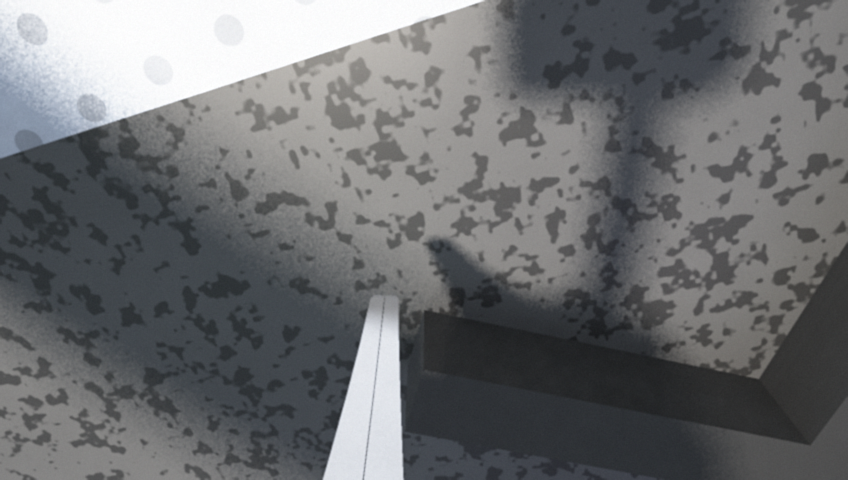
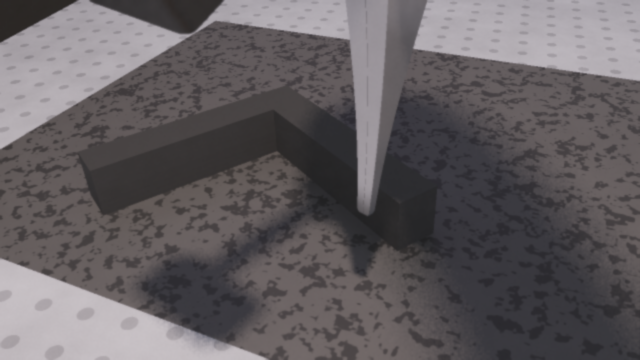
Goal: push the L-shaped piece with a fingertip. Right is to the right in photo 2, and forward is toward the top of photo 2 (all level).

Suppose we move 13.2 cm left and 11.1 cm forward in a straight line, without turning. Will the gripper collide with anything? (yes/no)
no
